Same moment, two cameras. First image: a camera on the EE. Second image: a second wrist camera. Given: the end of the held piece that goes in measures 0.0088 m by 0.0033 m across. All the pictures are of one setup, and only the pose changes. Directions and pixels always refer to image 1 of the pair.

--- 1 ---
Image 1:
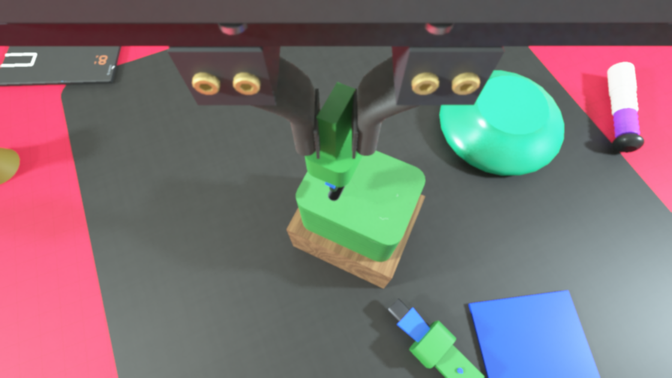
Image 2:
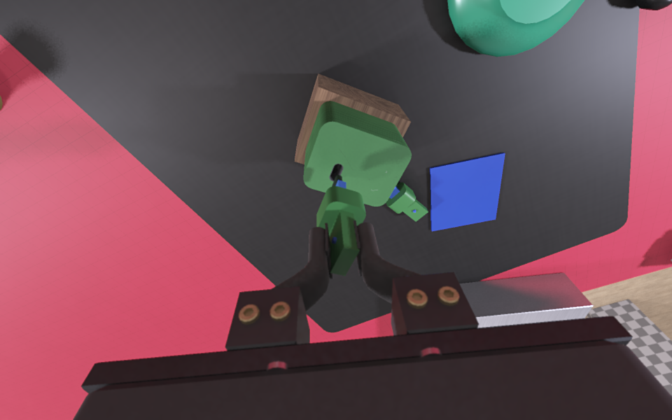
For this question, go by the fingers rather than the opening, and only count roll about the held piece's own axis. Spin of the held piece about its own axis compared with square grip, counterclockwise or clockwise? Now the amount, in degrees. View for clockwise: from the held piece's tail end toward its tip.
25° clockwise

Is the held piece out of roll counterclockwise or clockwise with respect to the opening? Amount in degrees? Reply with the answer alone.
0°

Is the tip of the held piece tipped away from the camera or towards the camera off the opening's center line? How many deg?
0°

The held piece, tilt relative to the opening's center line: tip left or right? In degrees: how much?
0°

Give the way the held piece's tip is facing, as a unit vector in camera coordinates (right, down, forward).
[0.00, 0.39, 0.92]

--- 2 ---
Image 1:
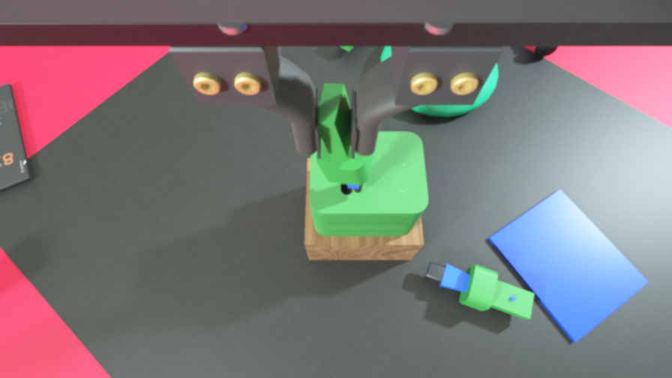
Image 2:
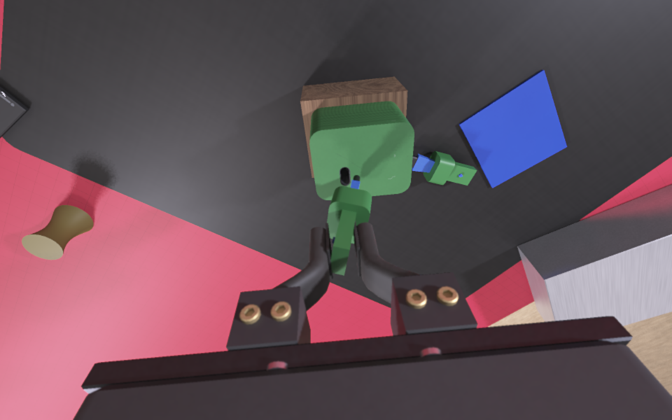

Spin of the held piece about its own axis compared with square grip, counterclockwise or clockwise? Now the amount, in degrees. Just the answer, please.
12° clockwise

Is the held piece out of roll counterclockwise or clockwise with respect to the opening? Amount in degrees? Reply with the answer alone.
12° clockwise

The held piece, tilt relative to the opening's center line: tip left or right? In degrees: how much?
12° right

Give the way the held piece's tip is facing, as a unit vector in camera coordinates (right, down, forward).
[0.21, 0.40, 0.89]

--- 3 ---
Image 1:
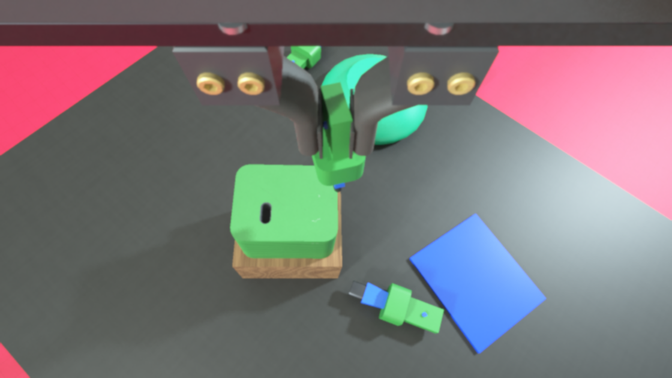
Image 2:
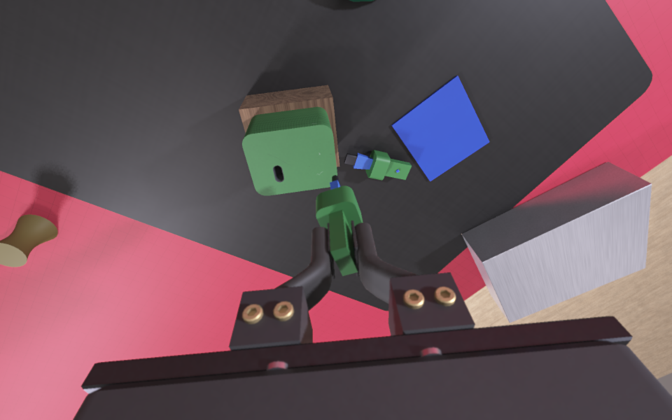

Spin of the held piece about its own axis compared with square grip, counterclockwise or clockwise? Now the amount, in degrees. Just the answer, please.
14° counterclockwise

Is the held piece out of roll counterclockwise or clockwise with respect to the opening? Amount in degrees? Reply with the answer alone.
13° counterclockwise

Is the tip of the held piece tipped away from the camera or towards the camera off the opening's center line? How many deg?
0°

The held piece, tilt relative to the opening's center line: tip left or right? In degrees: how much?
4° right

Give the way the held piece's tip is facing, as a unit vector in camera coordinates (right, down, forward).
[0.00, 0.39, 0.92]

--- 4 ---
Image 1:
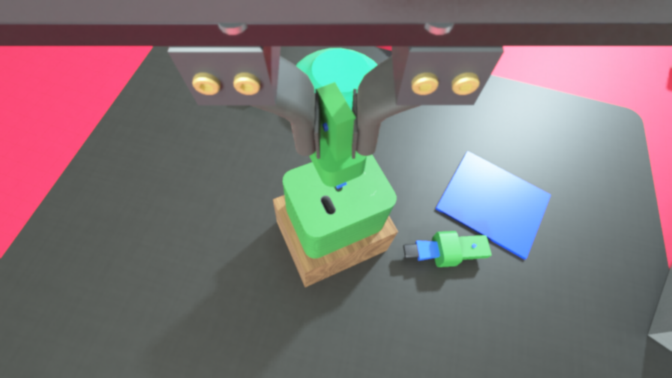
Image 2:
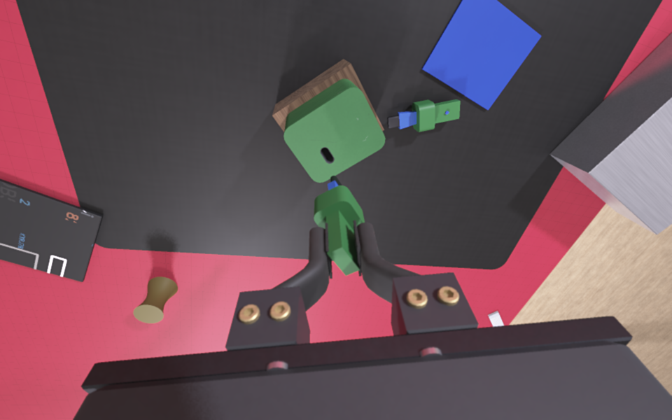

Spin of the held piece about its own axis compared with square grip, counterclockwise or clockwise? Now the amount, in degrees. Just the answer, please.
25° counterclockwise

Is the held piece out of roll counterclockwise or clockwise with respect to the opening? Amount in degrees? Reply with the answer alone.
0°

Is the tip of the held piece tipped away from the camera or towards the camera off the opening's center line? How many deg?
5° away

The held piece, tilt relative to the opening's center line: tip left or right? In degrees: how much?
4° right

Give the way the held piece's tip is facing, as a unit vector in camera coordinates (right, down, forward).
[0.00, 0.39, 0.92]
